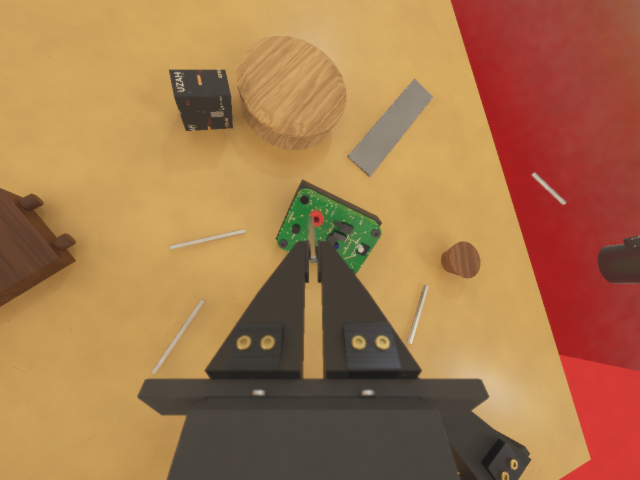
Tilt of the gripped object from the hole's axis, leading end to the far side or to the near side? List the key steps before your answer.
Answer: Leading end at x=310, y=218
50 mm back along its center line: x=313, y=255
If it were straight, that would be at x=309, y=248
The difference has a component of 6.8 px to the far side
At about 1.67 px/mm, that's 6.8 / 1.67 = 4.1 mm
Its back end leans asin(4.1 / 50) = 5° that way, so its leading end points to the near side
=> Near side
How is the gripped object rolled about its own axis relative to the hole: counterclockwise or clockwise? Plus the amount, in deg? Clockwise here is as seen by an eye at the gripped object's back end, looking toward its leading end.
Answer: Can't tell exactly from this view: somewhere between 19 deg clockwise and 20 deg counterclockwise. I'd look again from closer, or from another side.
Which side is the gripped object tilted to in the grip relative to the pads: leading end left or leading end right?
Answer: Left
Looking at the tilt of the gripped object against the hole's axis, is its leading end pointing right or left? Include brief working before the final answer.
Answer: Leading end at x=310, y=218
50 mm back along its center line: x=313, y=255
If it were straight, that would be at x=309, y=248
The difference has a component of 4.3 px right
At about 1.87 px/mm, that's 4.3 / 1.87 = 2.3 mm
Its back end leans asin(2.3 / 50) = 3° that way, so its leading end points left
=> Left
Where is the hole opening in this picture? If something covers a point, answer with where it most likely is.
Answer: x=316, y=219
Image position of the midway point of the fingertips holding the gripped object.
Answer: x=313, y=245
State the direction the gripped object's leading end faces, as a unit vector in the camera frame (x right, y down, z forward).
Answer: [-0.04, -0.48, 0.88]
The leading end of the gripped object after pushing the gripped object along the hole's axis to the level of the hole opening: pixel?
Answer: x=310, y=218
